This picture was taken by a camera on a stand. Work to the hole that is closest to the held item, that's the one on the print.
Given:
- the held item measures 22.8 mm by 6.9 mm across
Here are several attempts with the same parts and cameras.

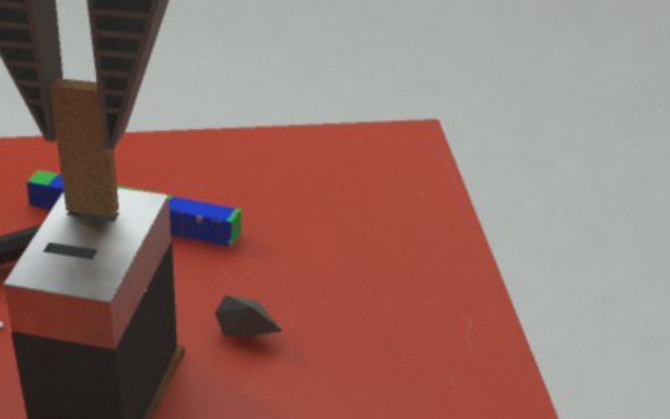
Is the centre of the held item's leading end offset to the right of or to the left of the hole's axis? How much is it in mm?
0 mm
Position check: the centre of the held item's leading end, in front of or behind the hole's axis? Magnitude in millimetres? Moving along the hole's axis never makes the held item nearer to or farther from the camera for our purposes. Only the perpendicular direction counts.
0 mm
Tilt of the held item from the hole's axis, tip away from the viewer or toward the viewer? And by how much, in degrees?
0°
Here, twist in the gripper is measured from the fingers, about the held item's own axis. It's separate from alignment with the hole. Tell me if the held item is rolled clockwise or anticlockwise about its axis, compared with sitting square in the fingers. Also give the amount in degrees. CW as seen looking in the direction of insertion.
0°
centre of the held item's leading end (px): (92, 210)
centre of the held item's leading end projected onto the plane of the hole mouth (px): (92, 213)

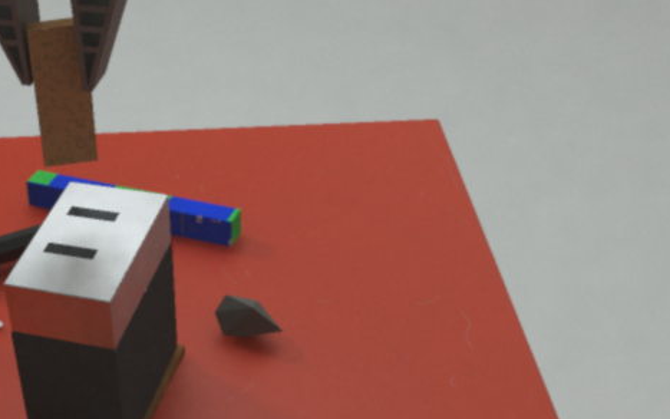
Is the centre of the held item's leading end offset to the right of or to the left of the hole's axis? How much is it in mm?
left, 7 mm
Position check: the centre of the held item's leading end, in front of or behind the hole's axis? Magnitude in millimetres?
in front, 2 mm
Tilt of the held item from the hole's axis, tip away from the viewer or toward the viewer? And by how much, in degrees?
0°
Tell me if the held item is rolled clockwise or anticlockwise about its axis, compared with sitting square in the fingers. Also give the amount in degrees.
anticlockwise, 26°
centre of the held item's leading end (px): (70, 159)
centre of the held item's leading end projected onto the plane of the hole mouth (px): (77, 217)
